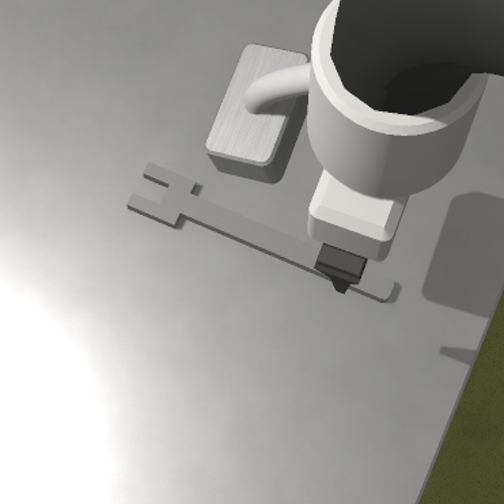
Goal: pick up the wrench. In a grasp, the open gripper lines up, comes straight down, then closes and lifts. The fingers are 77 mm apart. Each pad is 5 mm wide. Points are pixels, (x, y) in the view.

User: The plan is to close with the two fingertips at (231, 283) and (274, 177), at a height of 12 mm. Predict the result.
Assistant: The fingers miss it, and close on air.
